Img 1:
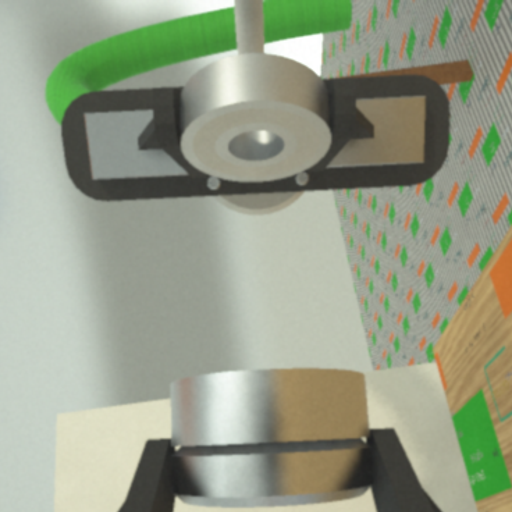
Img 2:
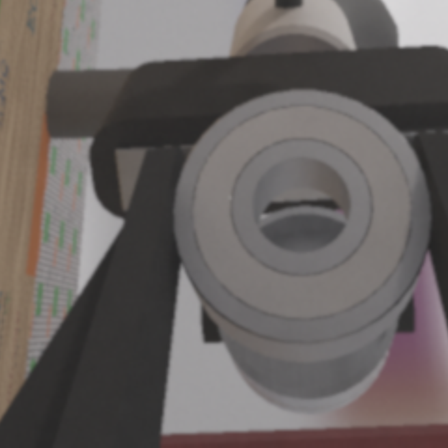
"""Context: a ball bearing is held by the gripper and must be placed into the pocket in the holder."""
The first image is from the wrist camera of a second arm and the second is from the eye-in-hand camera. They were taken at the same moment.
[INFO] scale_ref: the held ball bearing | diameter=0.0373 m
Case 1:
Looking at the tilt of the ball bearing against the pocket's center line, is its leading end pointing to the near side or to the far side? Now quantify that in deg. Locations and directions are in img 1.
0°

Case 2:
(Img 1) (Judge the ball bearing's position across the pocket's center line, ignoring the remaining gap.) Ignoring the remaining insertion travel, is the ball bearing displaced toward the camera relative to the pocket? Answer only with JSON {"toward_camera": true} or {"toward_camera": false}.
{"toward_camera": false}

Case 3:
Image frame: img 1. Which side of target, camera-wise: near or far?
Far.
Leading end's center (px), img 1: (256, 146)
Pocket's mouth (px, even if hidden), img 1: (267, 381)
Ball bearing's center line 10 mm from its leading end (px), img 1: (254, 110)
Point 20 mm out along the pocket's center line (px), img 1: (263, 292)
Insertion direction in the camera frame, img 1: [0.05, 0.98, -0.19]
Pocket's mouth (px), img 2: (306, 295)
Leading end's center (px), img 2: (303, 231)
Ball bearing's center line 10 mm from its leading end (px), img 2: (301, 207)
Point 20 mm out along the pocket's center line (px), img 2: (305, 269)
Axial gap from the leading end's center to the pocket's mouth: 60 mm
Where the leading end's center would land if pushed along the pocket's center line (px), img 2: (308, 323)
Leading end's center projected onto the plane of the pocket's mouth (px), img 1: (267, 384)

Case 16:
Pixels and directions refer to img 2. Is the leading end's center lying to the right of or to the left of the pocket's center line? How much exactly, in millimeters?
0 mm
